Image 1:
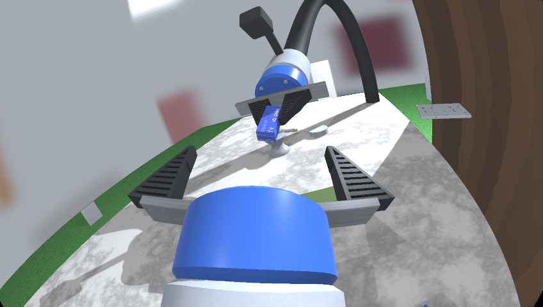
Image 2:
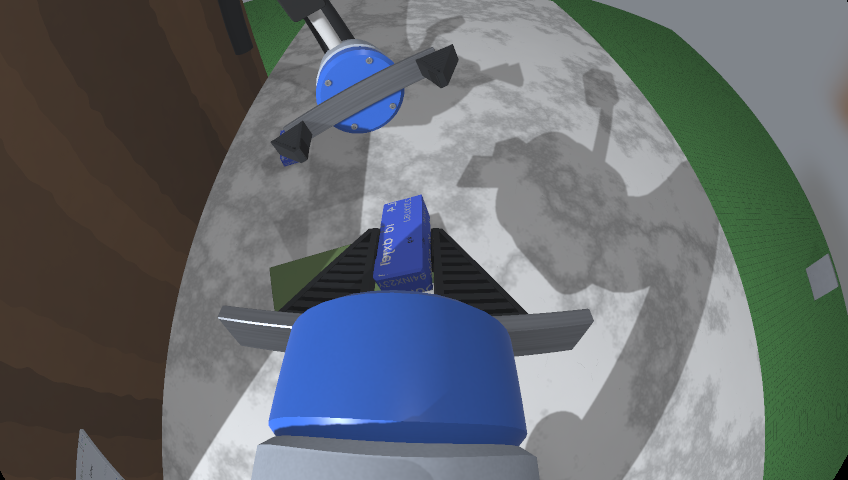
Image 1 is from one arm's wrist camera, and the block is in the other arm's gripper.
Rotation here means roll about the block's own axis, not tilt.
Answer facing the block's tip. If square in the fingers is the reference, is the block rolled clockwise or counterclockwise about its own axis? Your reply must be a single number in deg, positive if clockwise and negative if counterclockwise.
18
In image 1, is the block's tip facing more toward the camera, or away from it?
toward
